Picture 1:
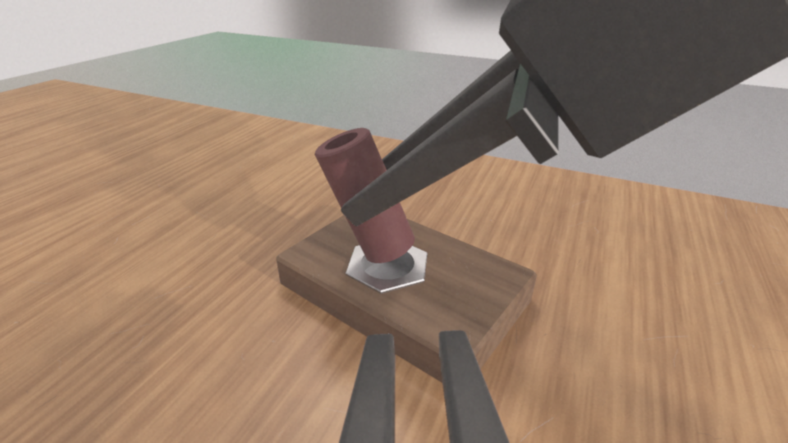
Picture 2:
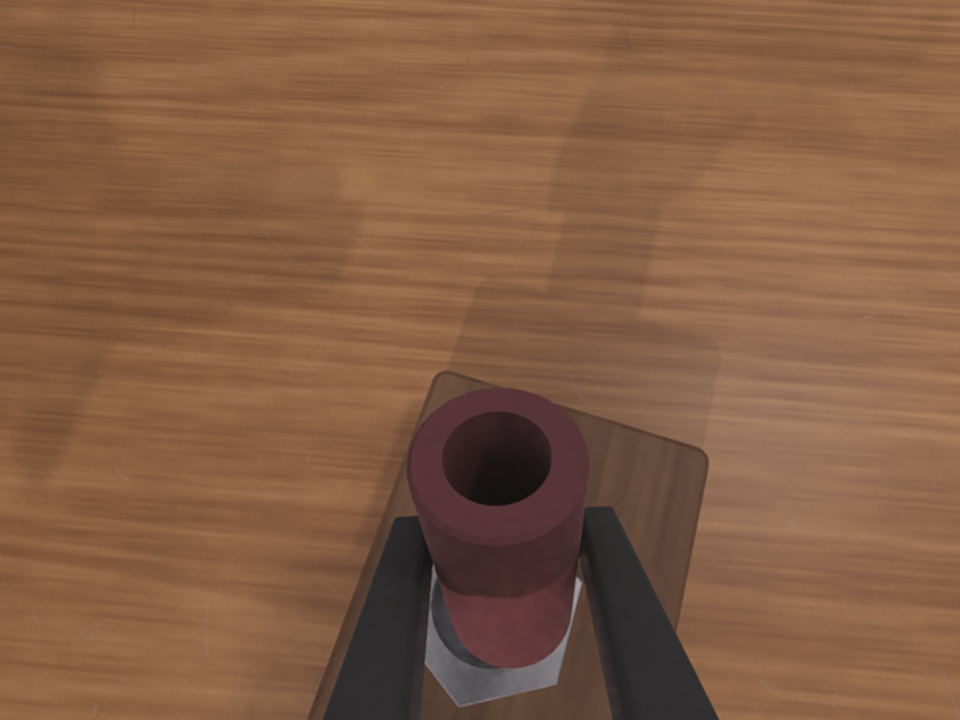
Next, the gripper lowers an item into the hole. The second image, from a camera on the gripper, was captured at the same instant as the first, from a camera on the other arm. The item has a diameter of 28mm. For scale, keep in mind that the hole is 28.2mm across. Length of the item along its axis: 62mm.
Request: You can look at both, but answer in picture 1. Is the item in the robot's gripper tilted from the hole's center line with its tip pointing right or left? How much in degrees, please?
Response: Right, 21 degrees
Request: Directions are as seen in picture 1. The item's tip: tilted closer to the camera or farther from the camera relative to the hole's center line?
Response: Closer
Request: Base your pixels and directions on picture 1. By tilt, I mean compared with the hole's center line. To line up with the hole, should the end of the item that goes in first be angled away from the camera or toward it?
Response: away
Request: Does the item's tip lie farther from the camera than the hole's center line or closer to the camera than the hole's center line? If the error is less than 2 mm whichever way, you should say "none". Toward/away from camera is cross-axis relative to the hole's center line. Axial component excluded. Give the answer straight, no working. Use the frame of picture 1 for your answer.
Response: Farther
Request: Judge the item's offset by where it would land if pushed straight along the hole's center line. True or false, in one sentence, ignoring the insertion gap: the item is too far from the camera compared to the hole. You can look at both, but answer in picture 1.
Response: True, it is too far from the camera.
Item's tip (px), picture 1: (389, 246)
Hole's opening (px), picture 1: (387, 262)
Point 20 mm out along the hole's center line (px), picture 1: (387, 230)
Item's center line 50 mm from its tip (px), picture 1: (351, 163)
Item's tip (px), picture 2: (510, 602)
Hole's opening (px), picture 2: (489, 603)
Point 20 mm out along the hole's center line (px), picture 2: (490, 606)
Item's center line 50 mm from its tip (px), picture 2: (500, 494)
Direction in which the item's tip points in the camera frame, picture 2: [0.08, 0.66, 0.75]
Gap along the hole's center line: 0.69 cm
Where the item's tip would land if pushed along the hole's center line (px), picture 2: (509, 601)
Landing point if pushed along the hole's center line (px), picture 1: (389, 256)
